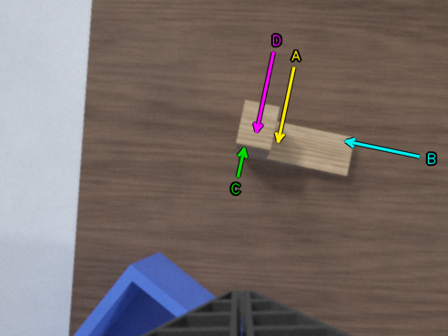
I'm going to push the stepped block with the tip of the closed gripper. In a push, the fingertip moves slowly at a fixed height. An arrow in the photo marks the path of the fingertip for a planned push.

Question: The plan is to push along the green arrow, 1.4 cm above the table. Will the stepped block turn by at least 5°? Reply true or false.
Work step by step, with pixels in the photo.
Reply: The push goes from (238, 176) to (244, 149).
In the photo, it goes mostly up.
The center of mass is at (277, 139).
The push's line passes left of the center of mass.
Pushing up, left of the center of mass, turns it clockwise.
Answer: true
